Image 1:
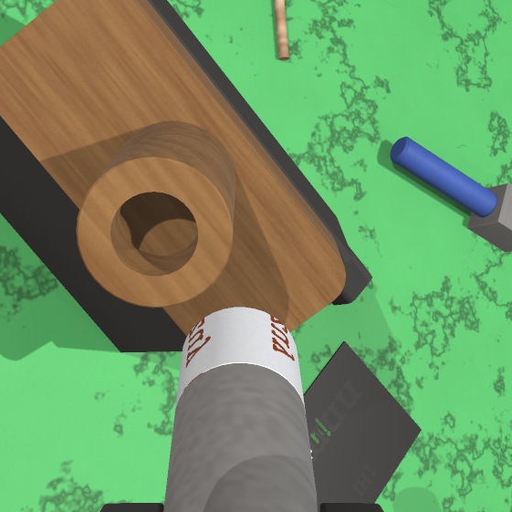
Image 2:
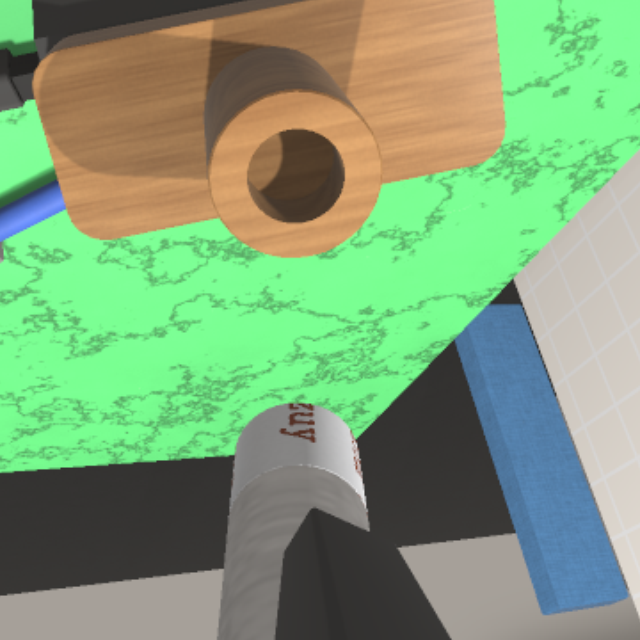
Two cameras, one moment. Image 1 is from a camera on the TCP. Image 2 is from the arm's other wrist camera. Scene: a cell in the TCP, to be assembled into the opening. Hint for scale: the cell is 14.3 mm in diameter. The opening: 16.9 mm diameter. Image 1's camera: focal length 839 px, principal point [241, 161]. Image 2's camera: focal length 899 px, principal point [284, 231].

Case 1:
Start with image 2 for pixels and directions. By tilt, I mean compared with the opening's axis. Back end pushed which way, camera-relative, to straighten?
Away from the camera.
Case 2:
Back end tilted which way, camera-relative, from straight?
Toward the camera.
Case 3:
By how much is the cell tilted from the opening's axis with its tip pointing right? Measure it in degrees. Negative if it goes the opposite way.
+5
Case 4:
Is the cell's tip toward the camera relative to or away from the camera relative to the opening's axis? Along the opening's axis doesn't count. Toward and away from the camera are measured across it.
away
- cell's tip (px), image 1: [239, 357]
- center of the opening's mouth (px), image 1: [154, 234]
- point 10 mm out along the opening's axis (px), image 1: [148, 250]
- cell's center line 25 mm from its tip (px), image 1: [240, 496]
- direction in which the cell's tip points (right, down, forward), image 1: [-0.01, -0.30, 0.95]
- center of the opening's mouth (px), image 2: [296, 177]
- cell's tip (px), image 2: [296, 455]
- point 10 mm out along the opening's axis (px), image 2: [303, 195]
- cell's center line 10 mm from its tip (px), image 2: [297, 508]
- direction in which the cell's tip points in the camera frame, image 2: [0.00, -0.31, 0.95]
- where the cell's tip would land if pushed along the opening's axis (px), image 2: [259, 262]
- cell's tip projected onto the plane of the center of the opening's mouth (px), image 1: [241, 226]
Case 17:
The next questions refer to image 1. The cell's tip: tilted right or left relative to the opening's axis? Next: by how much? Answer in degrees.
left, 2°
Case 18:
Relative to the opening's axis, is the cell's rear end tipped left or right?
right
